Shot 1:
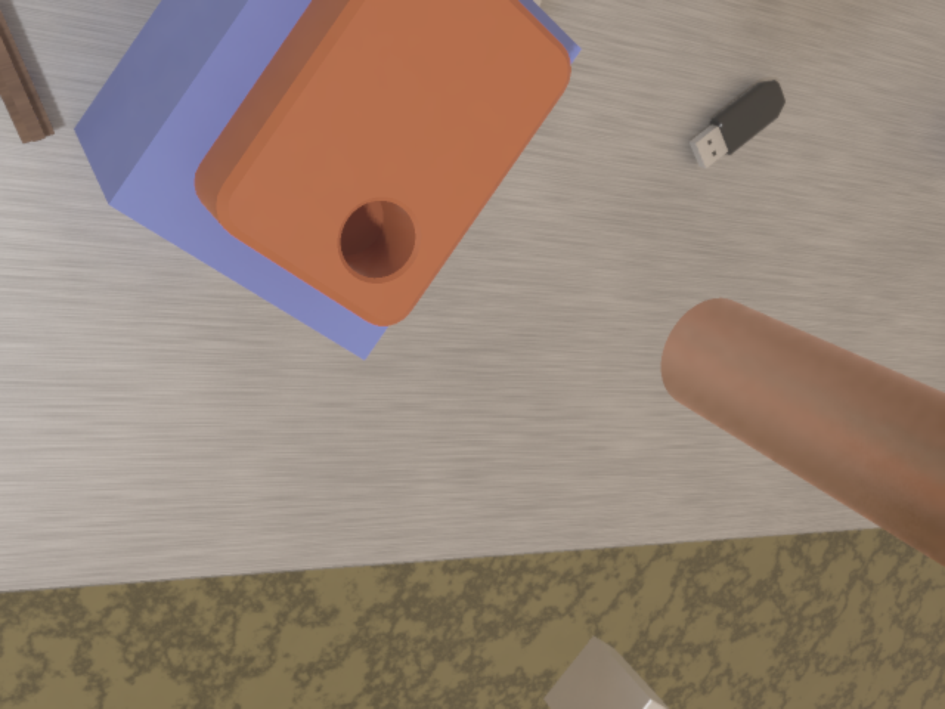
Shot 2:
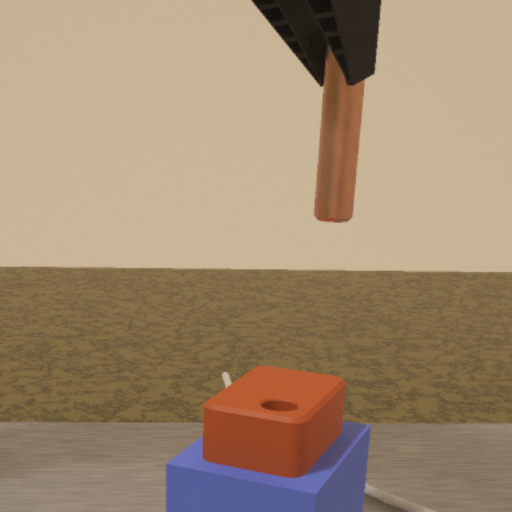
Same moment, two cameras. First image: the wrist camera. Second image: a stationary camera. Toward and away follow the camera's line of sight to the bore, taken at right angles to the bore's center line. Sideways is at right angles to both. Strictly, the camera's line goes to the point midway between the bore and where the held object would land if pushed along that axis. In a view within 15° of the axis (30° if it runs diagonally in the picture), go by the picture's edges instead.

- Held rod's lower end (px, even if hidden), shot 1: (700, 348)
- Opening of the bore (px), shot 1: (380, 240)
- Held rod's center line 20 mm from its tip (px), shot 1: (811, 407)
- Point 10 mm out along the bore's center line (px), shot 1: (398, 253)
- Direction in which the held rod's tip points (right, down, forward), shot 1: [-0.43, -0.33, 0.84]
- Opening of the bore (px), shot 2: (279, 404)
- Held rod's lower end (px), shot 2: (332, 220)
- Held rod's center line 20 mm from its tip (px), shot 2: (337, 167)
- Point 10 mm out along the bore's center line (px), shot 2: (280, 381)
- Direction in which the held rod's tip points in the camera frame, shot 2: [-0.03, 0.95, 0.32]
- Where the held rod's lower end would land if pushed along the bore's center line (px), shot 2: (319, 401)
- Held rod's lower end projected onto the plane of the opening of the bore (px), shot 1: (466, 225)
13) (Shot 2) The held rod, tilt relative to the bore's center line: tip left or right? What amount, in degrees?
0.7 degrees left
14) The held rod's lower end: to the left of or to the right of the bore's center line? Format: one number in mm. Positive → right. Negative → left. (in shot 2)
16.4
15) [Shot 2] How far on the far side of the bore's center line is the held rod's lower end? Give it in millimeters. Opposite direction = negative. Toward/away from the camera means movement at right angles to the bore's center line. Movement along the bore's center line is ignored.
7.8
